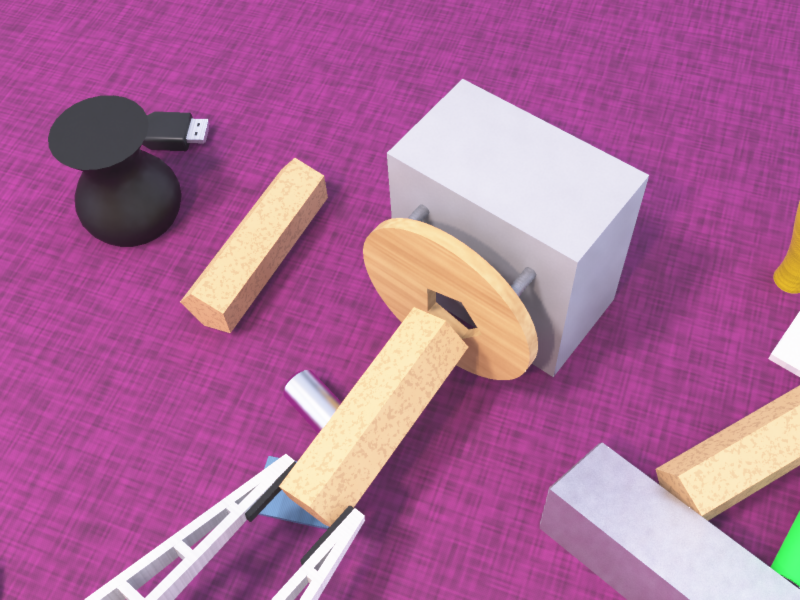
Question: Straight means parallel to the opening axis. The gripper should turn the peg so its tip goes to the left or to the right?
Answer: So the tip goes to the right.

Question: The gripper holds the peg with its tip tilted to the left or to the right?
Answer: The tip is tilted to the left.

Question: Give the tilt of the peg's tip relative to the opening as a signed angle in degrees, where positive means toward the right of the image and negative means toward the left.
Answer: -5°

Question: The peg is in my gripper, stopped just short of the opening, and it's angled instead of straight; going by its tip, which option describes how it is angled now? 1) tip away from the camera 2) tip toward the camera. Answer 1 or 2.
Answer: 2

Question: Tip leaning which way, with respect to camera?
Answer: Toward the camera.

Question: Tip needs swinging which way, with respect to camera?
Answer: Away from the camera.
